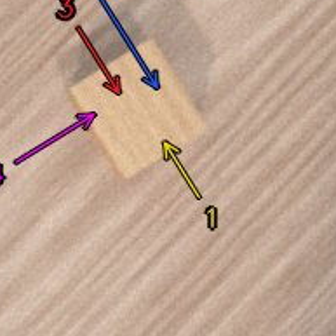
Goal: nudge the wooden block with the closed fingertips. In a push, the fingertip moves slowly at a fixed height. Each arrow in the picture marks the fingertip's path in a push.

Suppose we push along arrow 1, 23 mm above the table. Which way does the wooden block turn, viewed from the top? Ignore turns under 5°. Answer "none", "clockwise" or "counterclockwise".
none
